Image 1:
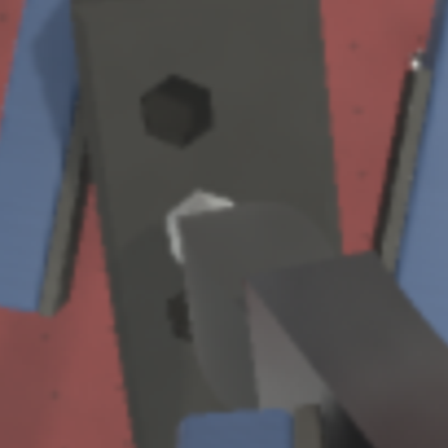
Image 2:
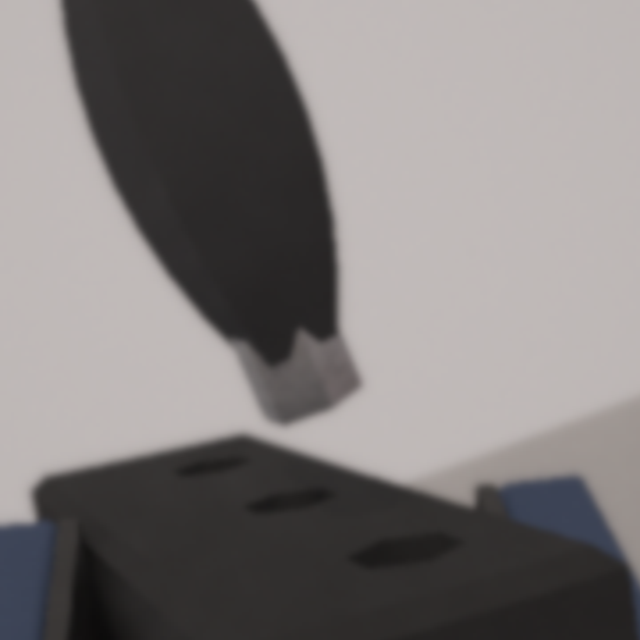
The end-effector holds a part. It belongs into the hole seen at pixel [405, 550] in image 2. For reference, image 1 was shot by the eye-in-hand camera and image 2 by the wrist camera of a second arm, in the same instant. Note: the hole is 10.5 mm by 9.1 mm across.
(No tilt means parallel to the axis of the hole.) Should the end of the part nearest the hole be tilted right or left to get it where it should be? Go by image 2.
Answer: left
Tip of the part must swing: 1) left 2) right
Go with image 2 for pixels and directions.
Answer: 1
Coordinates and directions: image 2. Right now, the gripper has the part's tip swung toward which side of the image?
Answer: Right
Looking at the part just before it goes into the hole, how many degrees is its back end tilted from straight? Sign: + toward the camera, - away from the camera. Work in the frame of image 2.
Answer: +6°
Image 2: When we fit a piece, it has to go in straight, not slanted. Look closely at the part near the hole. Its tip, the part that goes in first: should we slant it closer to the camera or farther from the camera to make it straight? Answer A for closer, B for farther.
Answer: A
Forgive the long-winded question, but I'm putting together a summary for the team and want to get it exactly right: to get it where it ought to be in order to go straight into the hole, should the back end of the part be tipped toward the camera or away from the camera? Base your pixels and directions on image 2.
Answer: Away
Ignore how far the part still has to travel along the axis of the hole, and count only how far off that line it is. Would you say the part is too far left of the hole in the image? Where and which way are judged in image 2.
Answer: Yes
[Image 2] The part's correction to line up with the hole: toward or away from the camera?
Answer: Toward
